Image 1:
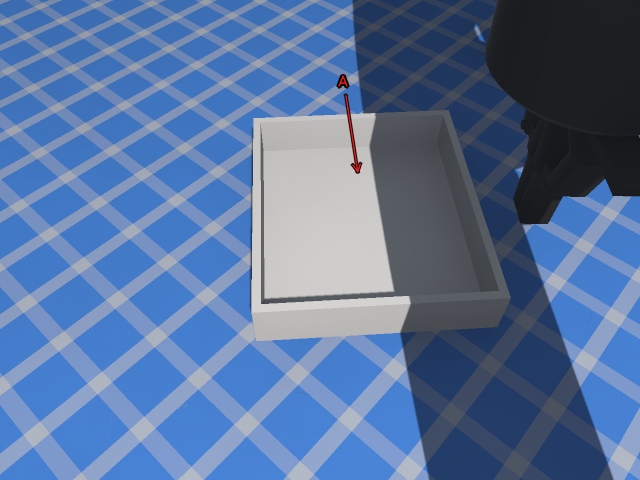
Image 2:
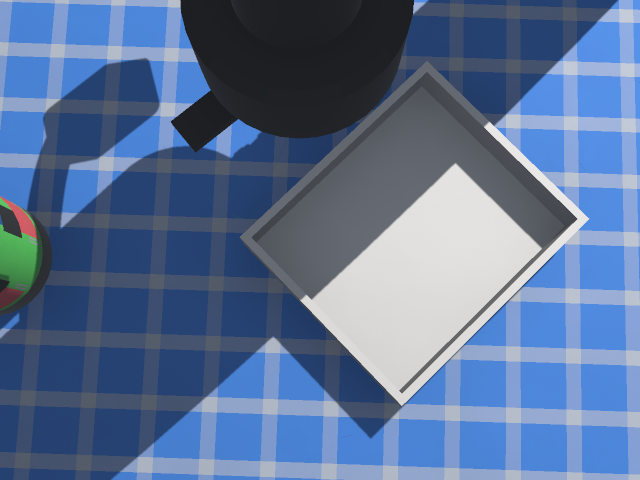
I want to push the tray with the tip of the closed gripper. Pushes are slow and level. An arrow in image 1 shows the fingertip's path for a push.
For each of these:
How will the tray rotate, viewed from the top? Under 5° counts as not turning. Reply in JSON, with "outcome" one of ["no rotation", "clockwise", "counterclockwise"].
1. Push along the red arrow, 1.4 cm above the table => {"outcome": "no rotation"}
